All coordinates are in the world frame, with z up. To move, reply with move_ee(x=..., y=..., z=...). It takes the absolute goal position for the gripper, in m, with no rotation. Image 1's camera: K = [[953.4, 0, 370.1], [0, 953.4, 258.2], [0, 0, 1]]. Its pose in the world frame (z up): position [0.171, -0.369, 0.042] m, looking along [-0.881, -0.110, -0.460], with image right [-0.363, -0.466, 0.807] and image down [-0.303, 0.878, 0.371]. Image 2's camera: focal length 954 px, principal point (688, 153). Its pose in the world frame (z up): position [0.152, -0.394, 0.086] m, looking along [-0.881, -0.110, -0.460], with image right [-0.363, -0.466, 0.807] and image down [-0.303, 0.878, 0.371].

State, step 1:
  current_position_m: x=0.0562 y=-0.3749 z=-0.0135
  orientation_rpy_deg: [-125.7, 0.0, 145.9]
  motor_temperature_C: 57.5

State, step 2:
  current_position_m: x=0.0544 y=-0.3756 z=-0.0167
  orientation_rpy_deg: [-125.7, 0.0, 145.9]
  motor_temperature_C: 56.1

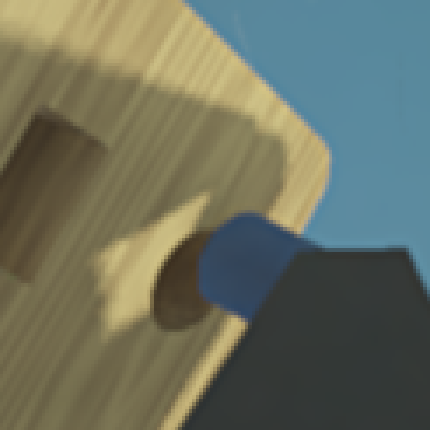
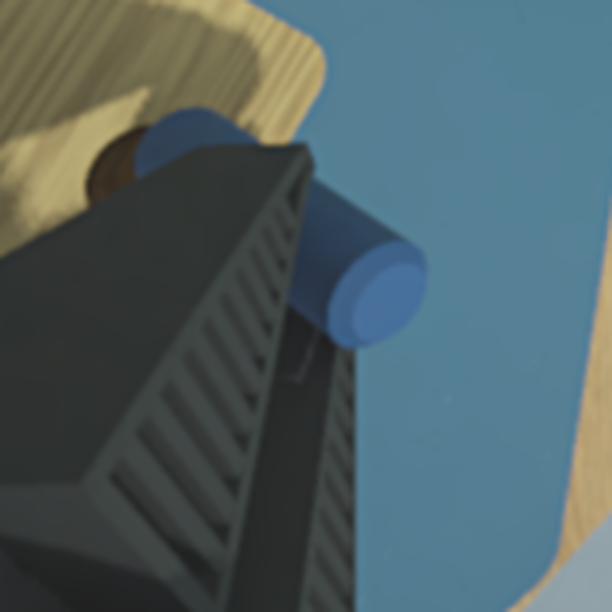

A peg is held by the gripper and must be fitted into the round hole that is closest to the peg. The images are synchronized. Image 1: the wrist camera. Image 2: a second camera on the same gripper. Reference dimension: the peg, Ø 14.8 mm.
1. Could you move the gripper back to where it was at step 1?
move_ee(x=0.0562, y=-0.3749, z=-0.0135)

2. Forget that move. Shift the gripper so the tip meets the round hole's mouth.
move_ee(x=0.0557, y=-0.3696, z=-0.0186)
